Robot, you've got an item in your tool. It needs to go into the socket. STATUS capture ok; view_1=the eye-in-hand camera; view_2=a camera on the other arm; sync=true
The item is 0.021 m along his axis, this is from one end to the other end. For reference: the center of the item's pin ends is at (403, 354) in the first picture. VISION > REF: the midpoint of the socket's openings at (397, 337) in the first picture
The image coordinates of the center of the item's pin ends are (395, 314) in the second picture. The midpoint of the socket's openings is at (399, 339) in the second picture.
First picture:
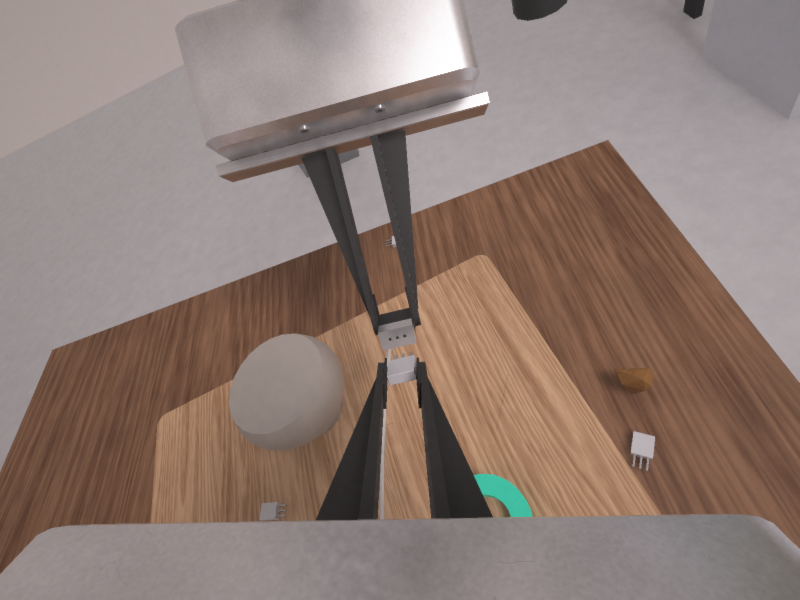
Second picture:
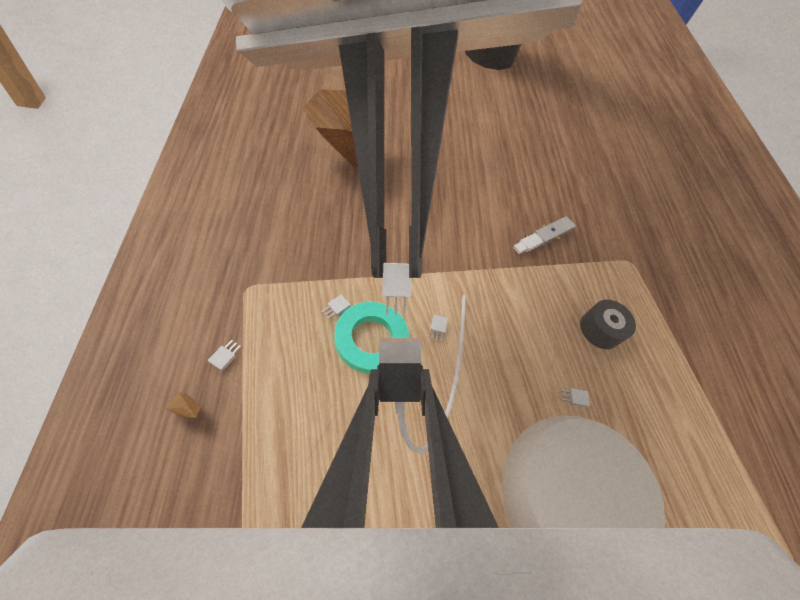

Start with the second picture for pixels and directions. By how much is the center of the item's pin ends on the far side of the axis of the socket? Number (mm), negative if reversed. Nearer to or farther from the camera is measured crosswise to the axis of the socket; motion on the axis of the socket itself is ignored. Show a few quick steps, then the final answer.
The second picture: tip at (395, 314), socket at (399, 339)
The first picture: tip at (403, 354), socket at (397, 337)
Let g be the gap along the axis, d the offset away from the second picture's camera, and s the offset to the right in the second picture
s ≈ -1.8 mm
In the second picture it looks 10.3 mm out along the axis: 0.99 g + 0.16 d = 10.3
In the first picture it looks 7.3 mm out along the axis: 0.41 g + 0.88 d + 0.23 s = 7.3
Solving: g = 9.7 mm, d = 4.2 mm
Answer: 4.2
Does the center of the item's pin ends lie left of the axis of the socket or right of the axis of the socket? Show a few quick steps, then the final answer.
Tip at (395, 314), socket at (399, 339)
Gap along the axis ≈ 9.8 mm
Pushed straight in, it lands at (395, 338)
Its miss has a component of 4.3 px left
Scale that way ≈ 2.46 px/mm
Offset = 4.3 / 2.46 = 1.7 mm
Answer: left
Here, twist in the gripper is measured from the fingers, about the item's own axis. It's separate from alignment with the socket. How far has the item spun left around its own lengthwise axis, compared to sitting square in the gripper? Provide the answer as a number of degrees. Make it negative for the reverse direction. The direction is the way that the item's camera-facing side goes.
-15
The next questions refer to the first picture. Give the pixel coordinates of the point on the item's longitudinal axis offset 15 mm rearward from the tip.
(402, 370)
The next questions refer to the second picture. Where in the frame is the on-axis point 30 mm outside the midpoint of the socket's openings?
(399, 264)
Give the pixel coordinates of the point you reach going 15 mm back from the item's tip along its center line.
(397, 277)
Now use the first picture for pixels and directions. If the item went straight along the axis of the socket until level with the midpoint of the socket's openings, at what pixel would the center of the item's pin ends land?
(403, 344)
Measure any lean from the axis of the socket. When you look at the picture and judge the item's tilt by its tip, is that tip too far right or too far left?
The tip is too far right.
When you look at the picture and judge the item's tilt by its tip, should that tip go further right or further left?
The tip should go further left.
